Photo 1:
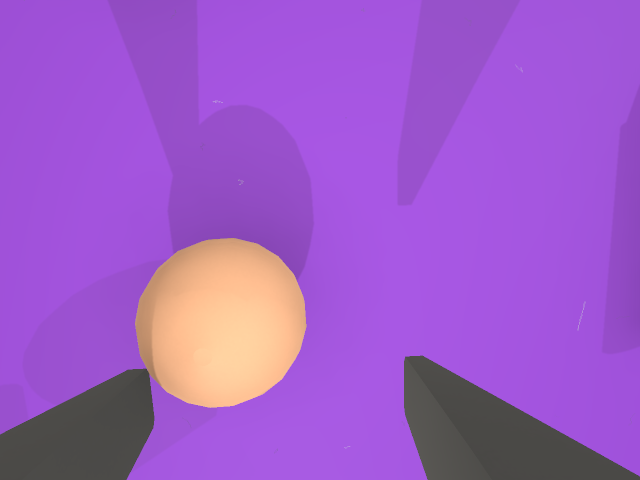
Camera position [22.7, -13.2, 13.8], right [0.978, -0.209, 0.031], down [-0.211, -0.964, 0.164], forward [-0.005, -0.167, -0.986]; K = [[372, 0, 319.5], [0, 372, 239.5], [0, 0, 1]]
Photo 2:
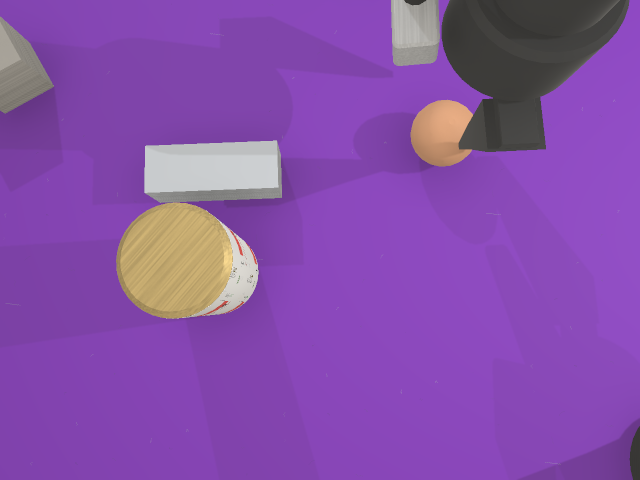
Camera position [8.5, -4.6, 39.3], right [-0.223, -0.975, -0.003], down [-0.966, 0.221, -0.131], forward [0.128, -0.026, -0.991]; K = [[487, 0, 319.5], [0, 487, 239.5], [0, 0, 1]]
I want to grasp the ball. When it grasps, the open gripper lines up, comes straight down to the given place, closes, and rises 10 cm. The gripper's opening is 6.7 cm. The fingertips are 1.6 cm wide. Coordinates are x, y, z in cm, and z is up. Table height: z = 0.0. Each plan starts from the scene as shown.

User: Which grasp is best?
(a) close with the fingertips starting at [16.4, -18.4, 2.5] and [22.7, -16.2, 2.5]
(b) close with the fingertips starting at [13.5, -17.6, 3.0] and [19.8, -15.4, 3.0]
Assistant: (a)

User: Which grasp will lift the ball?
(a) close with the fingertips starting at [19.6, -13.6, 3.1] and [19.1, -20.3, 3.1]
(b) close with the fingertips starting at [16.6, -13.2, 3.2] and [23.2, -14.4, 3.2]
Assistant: (a)

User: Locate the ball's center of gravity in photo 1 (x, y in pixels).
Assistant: [225, 318]

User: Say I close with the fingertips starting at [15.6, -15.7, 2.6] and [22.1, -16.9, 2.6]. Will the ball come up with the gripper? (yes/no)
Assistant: yes

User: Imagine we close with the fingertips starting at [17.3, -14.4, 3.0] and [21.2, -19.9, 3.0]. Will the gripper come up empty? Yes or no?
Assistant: No

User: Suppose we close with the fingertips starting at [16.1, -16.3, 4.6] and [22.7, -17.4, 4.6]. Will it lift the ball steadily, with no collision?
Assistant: No.

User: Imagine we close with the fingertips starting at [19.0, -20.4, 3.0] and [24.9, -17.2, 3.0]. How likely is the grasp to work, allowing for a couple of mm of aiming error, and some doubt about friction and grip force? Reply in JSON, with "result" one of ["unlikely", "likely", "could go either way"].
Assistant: {"result": "unlikely"}

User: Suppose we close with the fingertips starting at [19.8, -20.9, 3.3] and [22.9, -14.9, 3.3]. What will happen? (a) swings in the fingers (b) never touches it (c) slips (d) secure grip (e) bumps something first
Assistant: c
